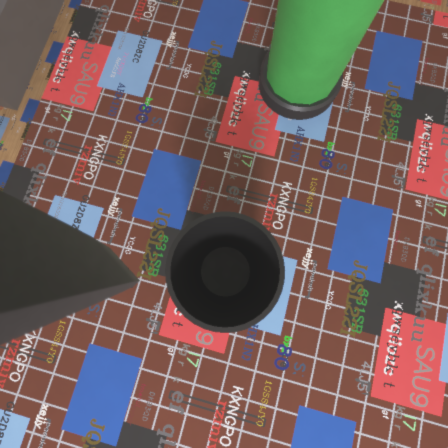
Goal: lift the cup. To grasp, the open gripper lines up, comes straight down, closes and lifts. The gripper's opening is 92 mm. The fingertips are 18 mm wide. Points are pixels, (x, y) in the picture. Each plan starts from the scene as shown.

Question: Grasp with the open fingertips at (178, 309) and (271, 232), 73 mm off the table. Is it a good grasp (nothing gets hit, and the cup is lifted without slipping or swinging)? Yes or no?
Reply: Yes

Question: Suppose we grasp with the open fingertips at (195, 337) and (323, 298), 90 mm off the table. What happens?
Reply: A finger catches its edge, and pushes it aside.

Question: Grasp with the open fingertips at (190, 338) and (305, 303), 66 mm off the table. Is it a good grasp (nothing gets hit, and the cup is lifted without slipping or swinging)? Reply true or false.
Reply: false

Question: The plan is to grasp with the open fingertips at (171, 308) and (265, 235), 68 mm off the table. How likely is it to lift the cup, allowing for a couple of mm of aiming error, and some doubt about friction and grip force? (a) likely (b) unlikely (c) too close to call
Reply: a

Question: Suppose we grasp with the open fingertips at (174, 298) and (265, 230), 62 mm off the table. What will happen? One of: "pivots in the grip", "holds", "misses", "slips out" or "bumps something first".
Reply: holds

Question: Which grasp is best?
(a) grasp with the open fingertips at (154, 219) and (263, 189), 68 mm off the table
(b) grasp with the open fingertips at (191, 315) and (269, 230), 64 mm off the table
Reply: (b)
